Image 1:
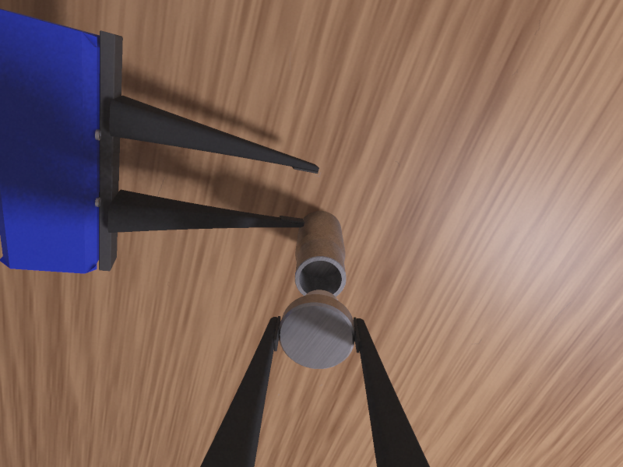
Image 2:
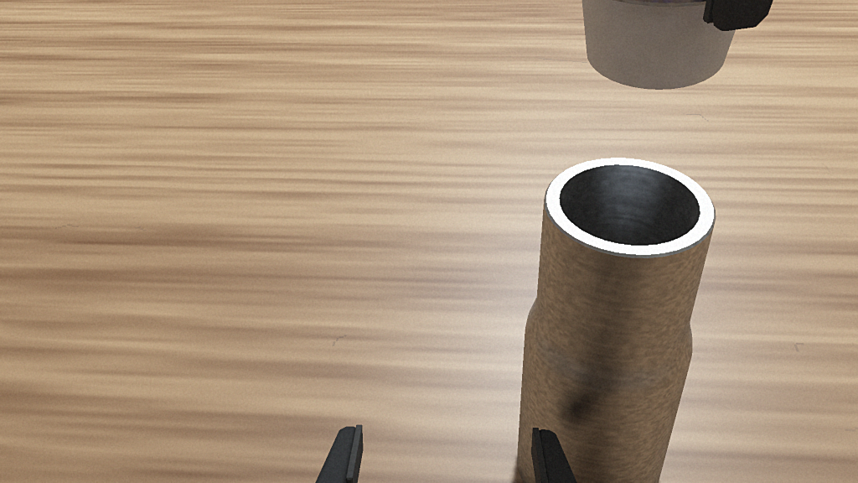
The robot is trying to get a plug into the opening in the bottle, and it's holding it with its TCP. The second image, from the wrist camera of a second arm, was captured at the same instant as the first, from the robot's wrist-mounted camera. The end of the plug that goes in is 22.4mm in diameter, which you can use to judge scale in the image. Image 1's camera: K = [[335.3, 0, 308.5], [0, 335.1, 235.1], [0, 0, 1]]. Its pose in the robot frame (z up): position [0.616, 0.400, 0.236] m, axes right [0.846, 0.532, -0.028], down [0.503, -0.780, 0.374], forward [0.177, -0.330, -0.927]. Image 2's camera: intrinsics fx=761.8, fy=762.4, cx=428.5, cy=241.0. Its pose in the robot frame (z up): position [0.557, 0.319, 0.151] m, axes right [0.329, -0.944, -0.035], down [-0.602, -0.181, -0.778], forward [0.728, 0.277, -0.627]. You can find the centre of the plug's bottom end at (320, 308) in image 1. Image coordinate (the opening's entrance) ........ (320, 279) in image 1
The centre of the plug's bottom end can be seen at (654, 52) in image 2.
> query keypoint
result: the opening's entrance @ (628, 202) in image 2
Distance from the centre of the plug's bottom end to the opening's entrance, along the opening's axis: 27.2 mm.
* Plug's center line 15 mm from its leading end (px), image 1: (317, 326)
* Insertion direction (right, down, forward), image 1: [0.03, -0.37, 0.93]
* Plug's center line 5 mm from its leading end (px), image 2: (658, 21)
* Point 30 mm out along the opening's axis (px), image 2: (655, 33)
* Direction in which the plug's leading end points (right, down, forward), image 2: [0.09, 0.72, 0.69]
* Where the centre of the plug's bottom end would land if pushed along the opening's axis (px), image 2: (630, 203)
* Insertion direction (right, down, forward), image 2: [0.04, 0.78, 0.63]

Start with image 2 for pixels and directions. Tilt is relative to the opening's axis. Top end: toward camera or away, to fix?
away

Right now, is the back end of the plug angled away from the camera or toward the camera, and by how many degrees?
Toward the camera, 6 degrees
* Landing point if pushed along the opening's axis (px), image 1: (319, 279)
